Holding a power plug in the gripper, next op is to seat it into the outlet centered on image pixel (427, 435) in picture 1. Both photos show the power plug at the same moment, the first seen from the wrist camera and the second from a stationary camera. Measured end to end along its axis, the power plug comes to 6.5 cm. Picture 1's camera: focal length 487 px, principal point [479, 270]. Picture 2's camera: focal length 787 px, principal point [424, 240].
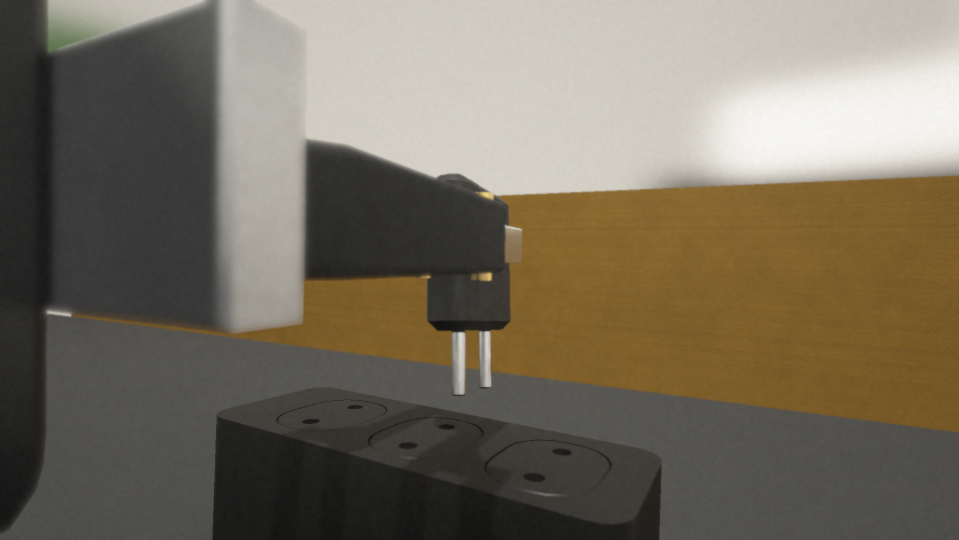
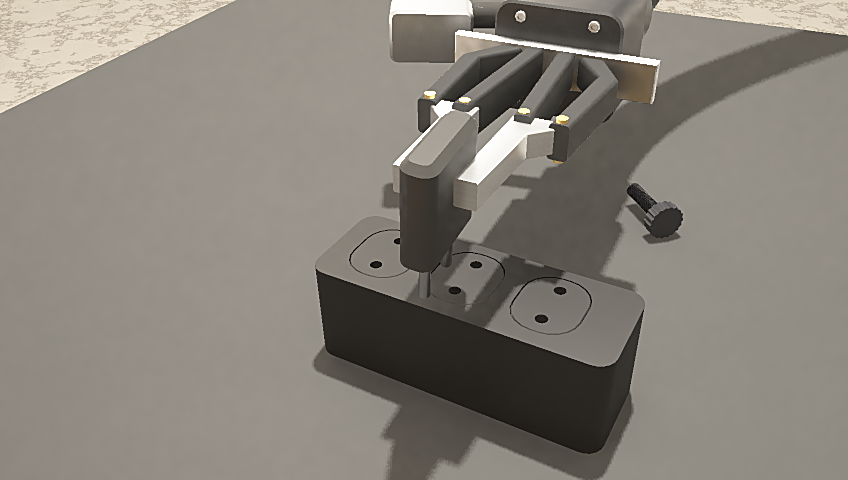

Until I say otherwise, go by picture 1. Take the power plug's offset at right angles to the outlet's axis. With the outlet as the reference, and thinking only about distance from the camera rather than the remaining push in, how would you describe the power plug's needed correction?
Closer to the camera
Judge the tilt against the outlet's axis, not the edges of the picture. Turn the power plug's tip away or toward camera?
away
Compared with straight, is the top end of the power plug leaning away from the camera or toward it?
Away
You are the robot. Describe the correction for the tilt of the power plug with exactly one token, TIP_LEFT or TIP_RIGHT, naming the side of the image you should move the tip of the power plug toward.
TIP_LEFT
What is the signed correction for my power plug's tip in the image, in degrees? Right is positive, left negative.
-2°
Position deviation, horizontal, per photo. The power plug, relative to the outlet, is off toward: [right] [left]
Right
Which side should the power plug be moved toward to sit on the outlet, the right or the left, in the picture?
left
